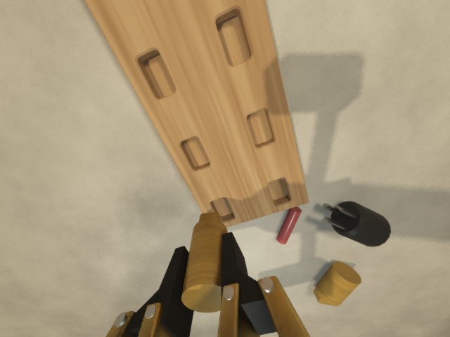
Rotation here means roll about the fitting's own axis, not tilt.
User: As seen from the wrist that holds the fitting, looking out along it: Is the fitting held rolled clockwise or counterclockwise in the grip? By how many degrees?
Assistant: Clockwise, 15.9°
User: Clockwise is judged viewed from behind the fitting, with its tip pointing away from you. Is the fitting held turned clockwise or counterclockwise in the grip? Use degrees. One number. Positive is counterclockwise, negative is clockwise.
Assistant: -15.9
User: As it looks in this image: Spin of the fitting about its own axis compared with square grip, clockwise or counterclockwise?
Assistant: Clockwise
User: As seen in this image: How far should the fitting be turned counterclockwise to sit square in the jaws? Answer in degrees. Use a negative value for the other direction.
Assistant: 15.9
